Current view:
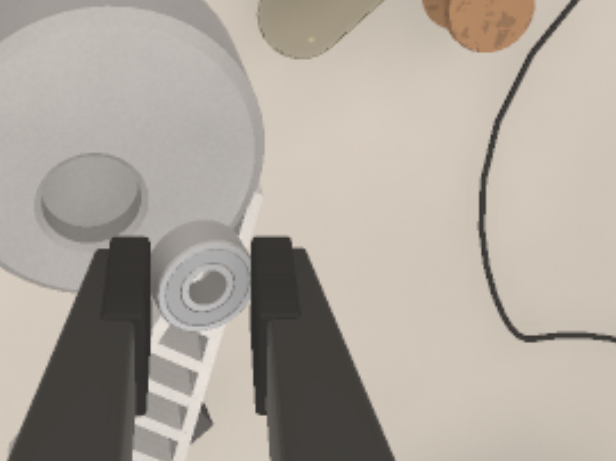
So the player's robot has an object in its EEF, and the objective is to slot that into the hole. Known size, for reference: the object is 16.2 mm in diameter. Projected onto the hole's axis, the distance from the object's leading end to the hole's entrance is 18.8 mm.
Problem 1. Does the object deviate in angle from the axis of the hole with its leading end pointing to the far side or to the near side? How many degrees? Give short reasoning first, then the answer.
Leading end at [195, 264]
10 mm back along its center line: [215, 301]
If it were straight, that would be at [204, 303]
The difference has a component of 1.2 px to the far side
At about 5.51 px/mm, that's 1.2 / 5.51 = 0.2 mm
Its back end leans asin(0.2 / 10) = 1° that way, so its leading end points to the near side
Answer: near side, 1°
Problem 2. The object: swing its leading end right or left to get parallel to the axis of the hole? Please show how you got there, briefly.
Leading end at [195, 264]
10 mm back along its center line: [215, 301]
If it were straight, that would be at [204, 303]
The difference has a component of 11.3 px right
At about 6.67 px/mm, that's 11.3 / 6.67 = 1.7 mm
Its back end leans asin(1.7 / 10) = 10° that way, so its leading end points left
Answer: right
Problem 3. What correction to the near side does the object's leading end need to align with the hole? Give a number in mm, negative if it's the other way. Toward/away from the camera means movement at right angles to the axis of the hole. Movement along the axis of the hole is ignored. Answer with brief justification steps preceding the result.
Leading end at [195, 264], hole at [91, 203]
Gap along the axis ≈ 18.8 mm
Pushed straight in, it lands at [180, 202]
Its miss has a component of 15.6 px to the far side
Scale that way ≈ 5.04 px/mm
Offset = 15.6 / 5.04 = 3.1 mm
Answer: 3.1
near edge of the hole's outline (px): [83, 160]
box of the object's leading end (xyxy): [145, 220, 243, 308]
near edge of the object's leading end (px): [188, 222]
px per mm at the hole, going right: 5.9
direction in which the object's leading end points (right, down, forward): [-0.33, -0.34, 0.88]
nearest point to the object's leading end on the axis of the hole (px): [98, 267]
